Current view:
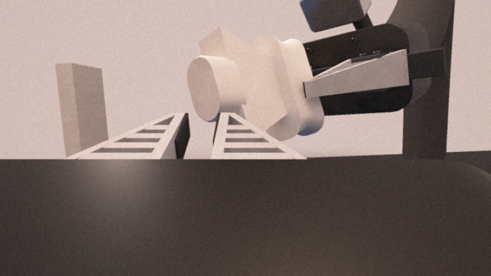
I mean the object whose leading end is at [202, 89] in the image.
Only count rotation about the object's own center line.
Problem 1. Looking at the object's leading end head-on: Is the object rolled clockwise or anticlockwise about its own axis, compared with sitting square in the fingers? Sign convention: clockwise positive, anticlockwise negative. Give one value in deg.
-14
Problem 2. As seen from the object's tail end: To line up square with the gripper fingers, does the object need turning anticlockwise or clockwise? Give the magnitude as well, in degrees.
Anticlockwise, 14°
